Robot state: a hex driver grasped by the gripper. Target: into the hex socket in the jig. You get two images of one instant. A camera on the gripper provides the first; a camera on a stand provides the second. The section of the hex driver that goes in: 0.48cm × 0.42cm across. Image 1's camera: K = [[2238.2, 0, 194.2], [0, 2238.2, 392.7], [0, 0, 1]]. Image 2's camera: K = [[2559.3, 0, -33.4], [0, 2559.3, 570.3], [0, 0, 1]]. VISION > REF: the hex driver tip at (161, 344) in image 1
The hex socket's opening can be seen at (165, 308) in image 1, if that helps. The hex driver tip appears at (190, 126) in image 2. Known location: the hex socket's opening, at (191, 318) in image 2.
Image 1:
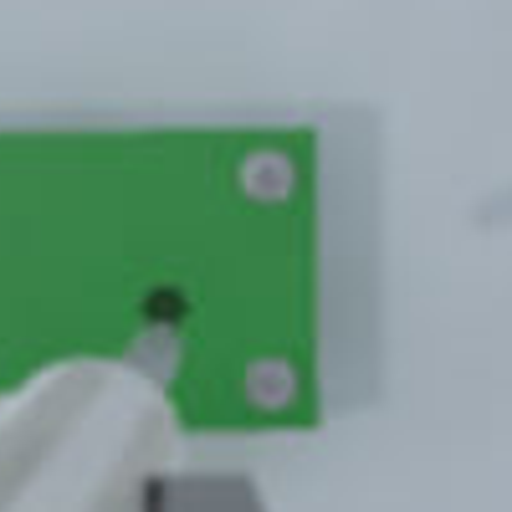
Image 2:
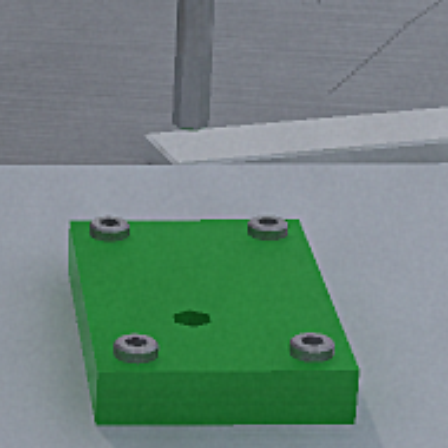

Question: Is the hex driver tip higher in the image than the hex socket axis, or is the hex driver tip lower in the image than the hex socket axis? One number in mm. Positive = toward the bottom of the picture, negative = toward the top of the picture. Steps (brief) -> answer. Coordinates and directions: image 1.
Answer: Leading end at (161, 344), hex socket at (165, 308)
Gap along the axis ≈ 27.3 mm
Pushed straight in, it lands at (165, 321)
Its miss has a component of 13.7 px toward the bottom of the picture
Scale that way ≈ 8.82 px/mm
Offset = 13.7 / 8.82 = 1.6 mm
Final answer: 1.6

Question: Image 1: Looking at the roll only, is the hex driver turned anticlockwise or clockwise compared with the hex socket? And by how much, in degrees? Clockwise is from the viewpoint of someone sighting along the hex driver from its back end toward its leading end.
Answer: Hard to tell from this view: probably between 13 degrees anticlockwise and 41 degrees anticlockwise. I'd look again from closer, or from another side.

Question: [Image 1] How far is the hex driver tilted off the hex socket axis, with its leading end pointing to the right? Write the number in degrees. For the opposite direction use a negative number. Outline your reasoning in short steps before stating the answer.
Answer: Leading end at (161, 344)
50 mm back along its center line: (121, 405)
If it were straight, that would be at (149, 405)
The difference has a component of 28.3 px to the left
At about 12.69 px/mm, that's 28.3 / 12.69 = 2.2 mm
Its back end leans asin(2.2 / 50) = 3° that way, so its leading end points to the right
Final answer: 3
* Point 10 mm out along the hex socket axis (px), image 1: (163, 315)
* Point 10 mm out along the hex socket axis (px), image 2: (195, 249)
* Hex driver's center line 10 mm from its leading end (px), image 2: (193, 51)
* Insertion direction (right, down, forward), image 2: [-0.01, 0.87, 0.48]
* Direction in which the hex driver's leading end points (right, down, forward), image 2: [-0.01, 0.90, 0.45]
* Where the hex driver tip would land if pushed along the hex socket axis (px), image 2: (180, 318)
